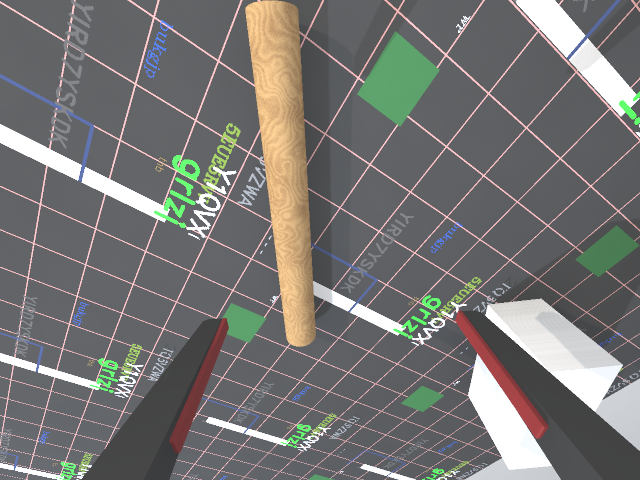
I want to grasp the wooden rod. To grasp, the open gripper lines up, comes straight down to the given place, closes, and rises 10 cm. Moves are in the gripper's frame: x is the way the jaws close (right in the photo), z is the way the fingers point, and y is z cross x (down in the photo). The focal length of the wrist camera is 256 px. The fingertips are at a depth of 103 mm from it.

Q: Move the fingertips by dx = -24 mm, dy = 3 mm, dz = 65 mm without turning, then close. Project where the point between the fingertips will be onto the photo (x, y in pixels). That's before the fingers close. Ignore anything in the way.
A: [293, 249]

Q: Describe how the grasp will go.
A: It's held firmly, and lifts cleanly.
